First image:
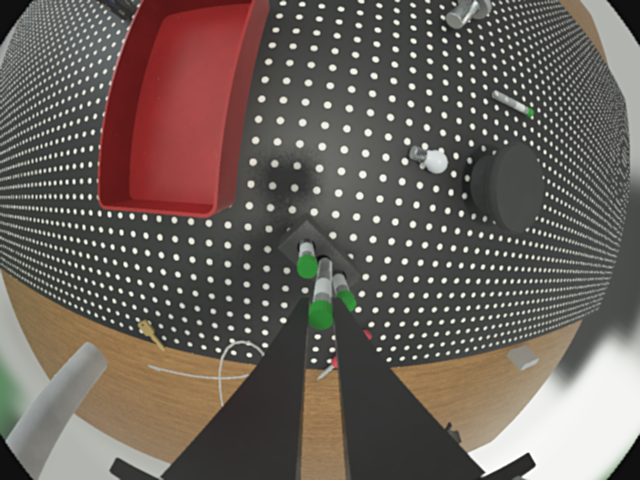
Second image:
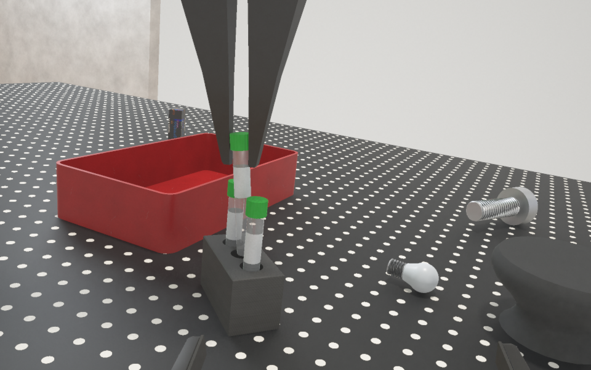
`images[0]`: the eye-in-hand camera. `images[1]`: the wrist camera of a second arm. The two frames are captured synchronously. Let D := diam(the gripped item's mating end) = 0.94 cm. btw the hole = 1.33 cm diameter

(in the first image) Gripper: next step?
Tilt the gripped item's rear end 7° right, pivoting on its leading end. Move the gripped item 2 mm left. Then slide it straight in.
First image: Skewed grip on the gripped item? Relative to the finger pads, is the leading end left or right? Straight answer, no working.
right
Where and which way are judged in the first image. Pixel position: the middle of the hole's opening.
(322, 263)
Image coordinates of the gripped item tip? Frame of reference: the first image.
(325, 263)
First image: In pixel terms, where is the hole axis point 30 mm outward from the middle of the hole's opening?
(326, 280)
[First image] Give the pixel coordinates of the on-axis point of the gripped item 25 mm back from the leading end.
(324, 278)
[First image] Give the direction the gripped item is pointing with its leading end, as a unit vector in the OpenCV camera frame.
[0.05, -0.27, 0.96]
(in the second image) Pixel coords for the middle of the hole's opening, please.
(241, 253)
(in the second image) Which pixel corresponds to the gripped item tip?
(244, 253)
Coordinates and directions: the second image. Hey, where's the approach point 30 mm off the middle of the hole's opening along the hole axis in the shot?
(245, 205)
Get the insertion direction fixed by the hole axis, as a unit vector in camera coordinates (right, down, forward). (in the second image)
[-0.11, 0.96, 0.28]
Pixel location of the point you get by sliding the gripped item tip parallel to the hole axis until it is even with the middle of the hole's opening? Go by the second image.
(244, 254)
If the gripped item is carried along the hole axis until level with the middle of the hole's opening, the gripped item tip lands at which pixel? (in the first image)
(325, 263)
